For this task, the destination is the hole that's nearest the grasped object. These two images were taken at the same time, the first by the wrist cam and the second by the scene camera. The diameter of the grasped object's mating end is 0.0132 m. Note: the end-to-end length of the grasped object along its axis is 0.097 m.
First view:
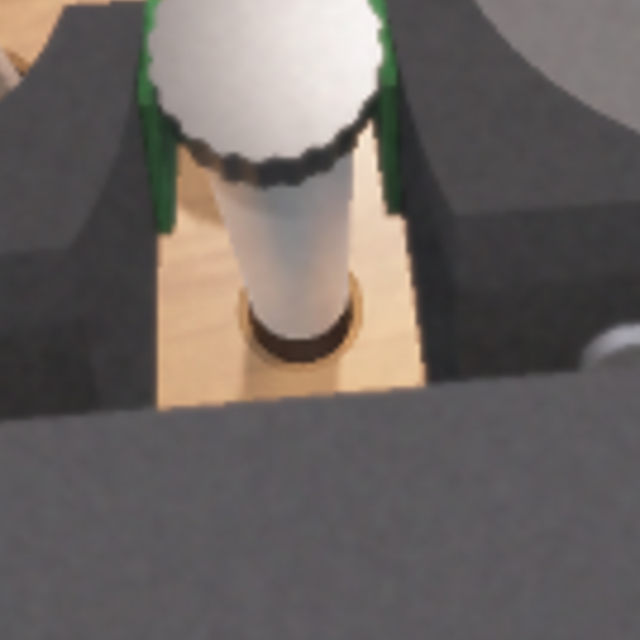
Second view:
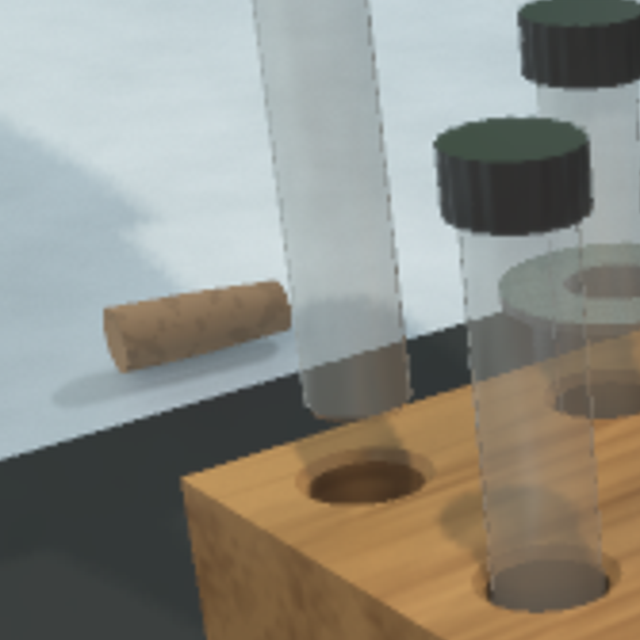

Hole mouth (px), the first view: [300, 309]
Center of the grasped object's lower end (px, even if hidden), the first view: [298, 290]
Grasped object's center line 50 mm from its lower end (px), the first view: [286, 202]
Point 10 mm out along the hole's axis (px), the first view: [298, 296]
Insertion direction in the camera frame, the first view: [-0.02, 0.31, 0.95]
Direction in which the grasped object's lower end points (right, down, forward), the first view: [-0.02, 0.31, 0.95]
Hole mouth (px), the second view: [365, 475]
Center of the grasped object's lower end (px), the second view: [358, 404]
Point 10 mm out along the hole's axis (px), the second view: [356, 404]
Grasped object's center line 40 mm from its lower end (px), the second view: [321, 94]
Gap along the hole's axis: 10 mm
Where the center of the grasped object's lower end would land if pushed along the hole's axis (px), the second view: [367, 477]
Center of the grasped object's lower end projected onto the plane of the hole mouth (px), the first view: [300, 303]
